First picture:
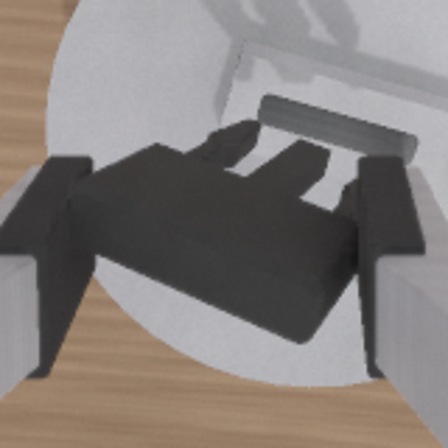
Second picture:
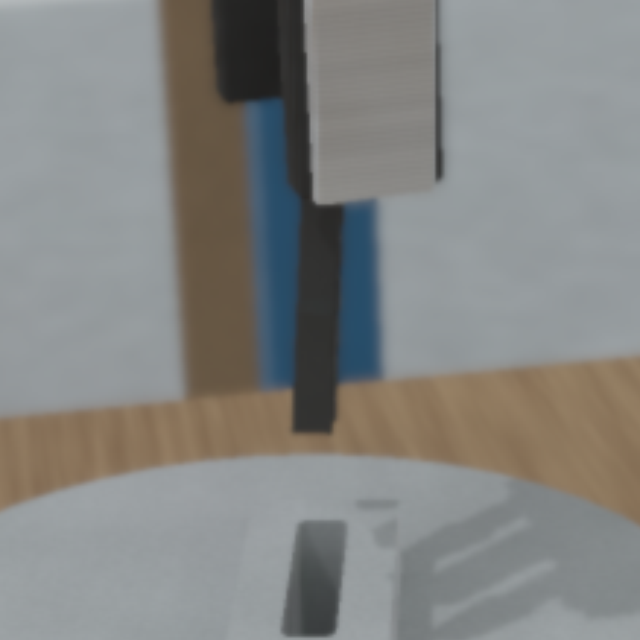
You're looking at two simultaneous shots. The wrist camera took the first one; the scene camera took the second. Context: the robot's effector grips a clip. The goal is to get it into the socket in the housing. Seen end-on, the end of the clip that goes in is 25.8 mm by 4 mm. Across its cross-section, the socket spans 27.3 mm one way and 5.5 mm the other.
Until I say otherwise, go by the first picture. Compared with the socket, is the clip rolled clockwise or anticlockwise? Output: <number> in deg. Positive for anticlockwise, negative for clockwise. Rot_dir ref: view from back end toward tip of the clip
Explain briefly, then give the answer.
Across its tip, its midline runs from (243, 129) to (386, 183)
Matched to the socket, that would run from (244, 127) to (385, 186)
So it's rolled about 2° anticlockwise
Final answer: 2
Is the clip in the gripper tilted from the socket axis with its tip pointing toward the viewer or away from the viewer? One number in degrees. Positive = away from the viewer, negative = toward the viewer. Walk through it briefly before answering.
Tip at (313, 156)
30 mm back along its center line: (240, 214)
If it were straight, that would be at (315, 257)
The difference has a component of 39.8 px toward the viewer
At about 8.04 px/mm, that's 39.8 / 8.04 = 5.0 mm
Its back end leans asin(5.0 / 30) = 10° that way, so its tip points away from the viewer
Final answer: 10
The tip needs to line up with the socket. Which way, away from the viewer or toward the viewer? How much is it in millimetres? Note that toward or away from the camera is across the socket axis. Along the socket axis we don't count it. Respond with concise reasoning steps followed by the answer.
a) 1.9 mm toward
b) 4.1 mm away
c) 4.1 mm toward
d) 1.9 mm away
The first picture: tip at (313, 156), socket at (337, 129)
The second picture: tip at (315, 426), socket at (315, 575)
Let g be the gap along the axis, d the offset away from the first picture's camera, and s the offset to the right in the first picture
s ≈ -4.1 mm
In the first picture it looks 3.5 mm out along the axis: 0.36 g + 0.93 d + 0.03 s = 3.5
In the second picture it looks 15.4 mm out along the axis: 0.9 g - 0.12 d - 0.43 s = 15.4
Solving: g = 14.9 mm, d = -1.9 mm
Final answer: d
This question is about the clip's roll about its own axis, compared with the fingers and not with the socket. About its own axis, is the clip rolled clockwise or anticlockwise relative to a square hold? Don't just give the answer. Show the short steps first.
Across its tip, its midline runs from (243, 129) to (386, 183)
Square in the fingers, that would run from (241, 150) to (389, 161)
So it's rolled about 16° clockwise
Final answer: Clockwise
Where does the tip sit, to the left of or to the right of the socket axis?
Left
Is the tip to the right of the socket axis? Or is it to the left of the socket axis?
Left
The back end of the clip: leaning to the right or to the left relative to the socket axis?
Left
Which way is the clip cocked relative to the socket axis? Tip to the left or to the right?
Right
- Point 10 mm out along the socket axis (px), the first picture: (339, 153)
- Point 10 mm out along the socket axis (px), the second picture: (311, 487)
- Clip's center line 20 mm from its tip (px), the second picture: (322, 231)
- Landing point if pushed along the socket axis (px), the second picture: (321, 556)
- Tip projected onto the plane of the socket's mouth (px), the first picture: (312, 120)
